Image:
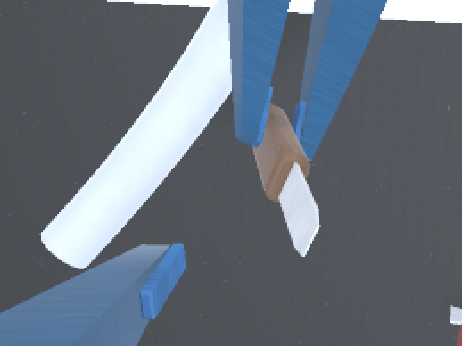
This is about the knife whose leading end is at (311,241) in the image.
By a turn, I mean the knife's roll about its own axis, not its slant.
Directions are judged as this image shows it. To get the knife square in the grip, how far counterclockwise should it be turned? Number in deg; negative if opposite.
-1
